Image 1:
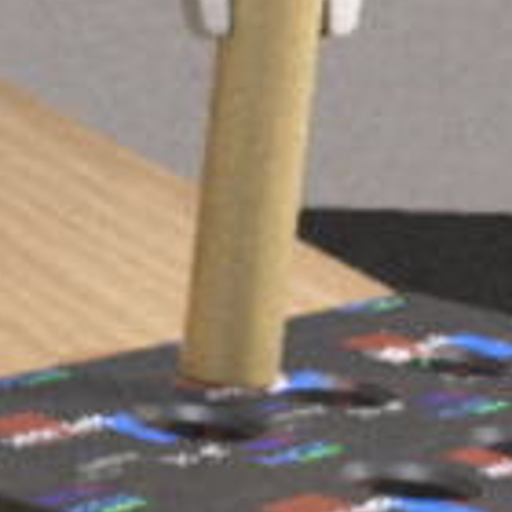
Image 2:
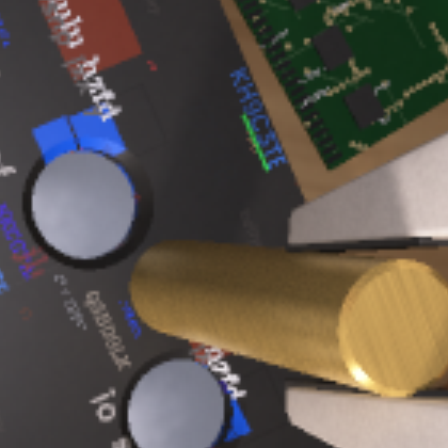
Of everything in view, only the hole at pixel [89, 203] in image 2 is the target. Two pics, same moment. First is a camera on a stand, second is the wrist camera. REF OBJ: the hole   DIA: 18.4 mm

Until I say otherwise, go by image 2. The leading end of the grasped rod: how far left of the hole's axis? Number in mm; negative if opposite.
-13.9
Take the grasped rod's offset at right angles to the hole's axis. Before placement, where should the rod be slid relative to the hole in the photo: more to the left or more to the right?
It should be slid more to the left.
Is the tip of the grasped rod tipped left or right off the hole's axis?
left
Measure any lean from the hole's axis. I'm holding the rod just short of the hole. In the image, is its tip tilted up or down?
Up
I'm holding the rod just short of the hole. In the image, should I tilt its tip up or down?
Down
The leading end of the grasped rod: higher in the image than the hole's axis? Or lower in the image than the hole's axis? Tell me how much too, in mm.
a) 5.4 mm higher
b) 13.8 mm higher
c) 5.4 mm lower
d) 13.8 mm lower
d
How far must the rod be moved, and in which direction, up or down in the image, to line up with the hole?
13.8 mm up
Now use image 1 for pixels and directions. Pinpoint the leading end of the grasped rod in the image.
(227, 382)
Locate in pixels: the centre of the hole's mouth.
(196, 423)
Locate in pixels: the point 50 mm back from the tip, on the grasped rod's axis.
(263, 68)
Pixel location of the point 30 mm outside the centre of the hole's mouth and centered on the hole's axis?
(219, 233)
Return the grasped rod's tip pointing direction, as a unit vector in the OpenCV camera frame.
[-0.11, 0.97, 0.23]
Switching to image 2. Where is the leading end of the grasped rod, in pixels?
(174, 286)
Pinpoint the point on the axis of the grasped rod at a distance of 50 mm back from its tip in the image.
(288, 307)
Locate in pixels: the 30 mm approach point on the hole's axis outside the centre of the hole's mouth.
(125, 194)
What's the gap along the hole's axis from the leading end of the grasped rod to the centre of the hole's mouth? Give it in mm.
2.5 mm
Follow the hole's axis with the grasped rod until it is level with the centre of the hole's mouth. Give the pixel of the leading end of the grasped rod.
(170, 286)
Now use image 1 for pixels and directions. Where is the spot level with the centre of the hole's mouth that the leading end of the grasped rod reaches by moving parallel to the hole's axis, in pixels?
(225, 397)
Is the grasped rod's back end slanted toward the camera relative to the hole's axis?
no
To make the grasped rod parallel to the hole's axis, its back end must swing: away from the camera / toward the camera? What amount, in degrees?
toward, 5 degrees
